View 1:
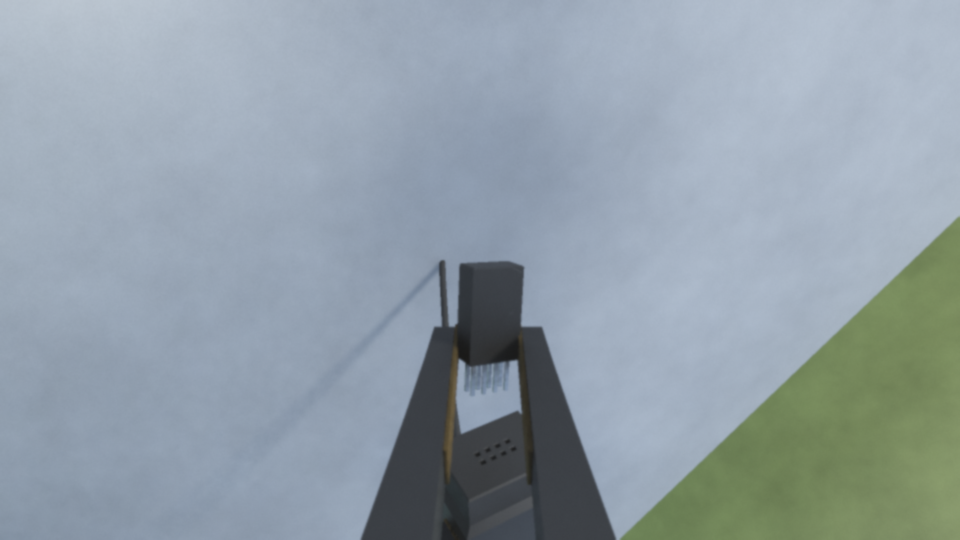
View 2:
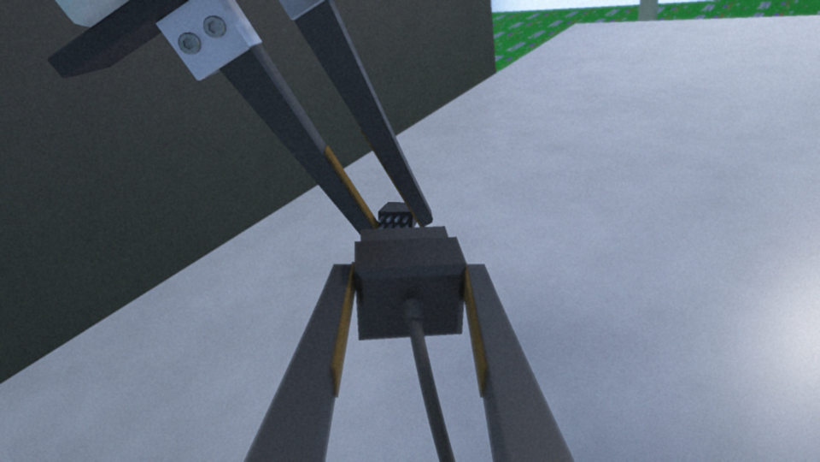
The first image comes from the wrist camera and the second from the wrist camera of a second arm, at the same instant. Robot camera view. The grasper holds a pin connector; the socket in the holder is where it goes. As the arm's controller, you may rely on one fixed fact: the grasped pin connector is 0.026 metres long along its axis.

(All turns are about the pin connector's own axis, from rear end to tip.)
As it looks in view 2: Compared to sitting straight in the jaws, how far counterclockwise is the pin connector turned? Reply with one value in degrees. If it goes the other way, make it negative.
-28
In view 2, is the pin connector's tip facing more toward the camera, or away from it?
Toward
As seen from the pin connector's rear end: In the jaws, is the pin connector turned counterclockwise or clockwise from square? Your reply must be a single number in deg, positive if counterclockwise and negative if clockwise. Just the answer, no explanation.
28
